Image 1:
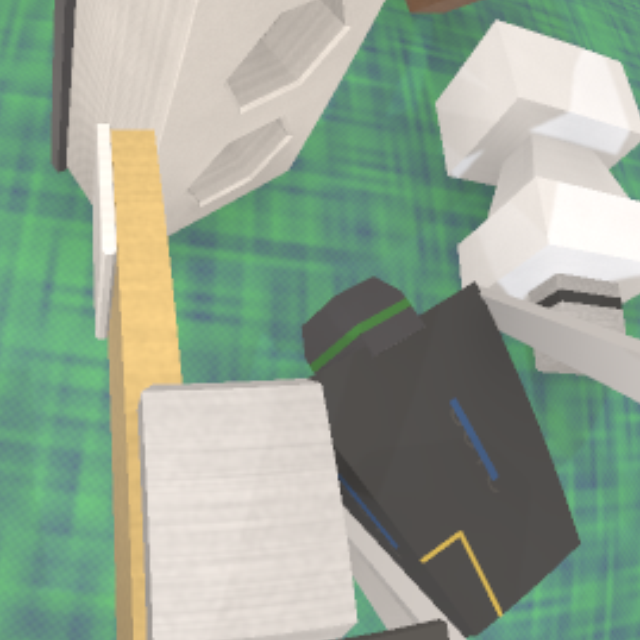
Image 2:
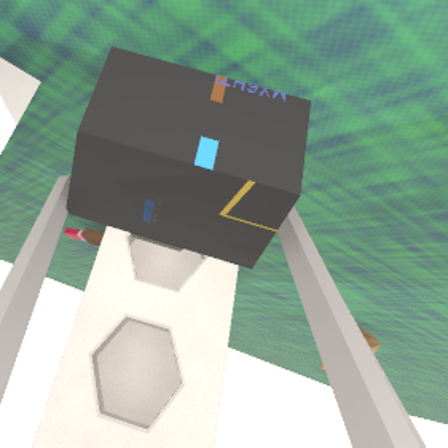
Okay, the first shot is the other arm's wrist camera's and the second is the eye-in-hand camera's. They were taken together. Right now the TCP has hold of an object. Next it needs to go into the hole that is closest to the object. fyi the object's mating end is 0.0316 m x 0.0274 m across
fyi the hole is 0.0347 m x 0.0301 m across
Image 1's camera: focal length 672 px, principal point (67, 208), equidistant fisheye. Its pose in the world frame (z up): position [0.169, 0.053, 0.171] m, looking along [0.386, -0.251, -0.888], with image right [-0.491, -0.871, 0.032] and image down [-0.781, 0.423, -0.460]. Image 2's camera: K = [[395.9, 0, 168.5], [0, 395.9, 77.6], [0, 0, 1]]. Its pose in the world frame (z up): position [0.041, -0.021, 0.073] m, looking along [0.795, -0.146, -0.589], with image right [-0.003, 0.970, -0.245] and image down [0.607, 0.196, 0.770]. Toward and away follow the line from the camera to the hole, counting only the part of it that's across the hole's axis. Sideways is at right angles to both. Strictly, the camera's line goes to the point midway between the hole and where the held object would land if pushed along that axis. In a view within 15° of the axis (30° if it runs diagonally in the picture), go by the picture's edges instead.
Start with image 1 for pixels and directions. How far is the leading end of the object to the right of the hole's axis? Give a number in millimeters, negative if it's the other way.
-0.9
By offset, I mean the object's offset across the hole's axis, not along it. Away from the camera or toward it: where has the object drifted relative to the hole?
Away from it
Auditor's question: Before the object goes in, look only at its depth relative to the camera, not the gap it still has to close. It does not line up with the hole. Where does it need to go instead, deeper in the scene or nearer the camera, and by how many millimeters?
Nearer the camera, 1.9 mm
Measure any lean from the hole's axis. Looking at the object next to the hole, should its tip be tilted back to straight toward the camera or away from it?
Its tip should be tilted back toward the camera.
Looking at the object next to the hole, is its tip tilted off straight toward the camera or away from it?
Its tip is tilted off away from the camera.
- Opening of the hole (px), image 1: (240, 163)
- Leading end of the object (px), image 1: (340, 306)
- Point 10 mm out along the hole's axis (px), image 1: (263, 193)
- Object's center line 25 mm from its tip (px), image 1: (394, 390)
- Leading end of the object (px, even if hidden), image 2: (165, 204)
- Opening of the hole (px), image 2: (165, 246)
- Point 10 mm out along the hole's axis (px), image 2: (165, 239)
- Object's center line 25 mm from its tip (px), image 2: (171, 189)
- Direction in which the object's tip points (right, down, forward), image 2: [-0.07, 0.46, 0.89]
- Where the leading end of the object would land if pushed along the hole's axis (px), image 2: (166, 241)
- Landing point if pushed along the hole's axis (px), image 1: (239, 167)
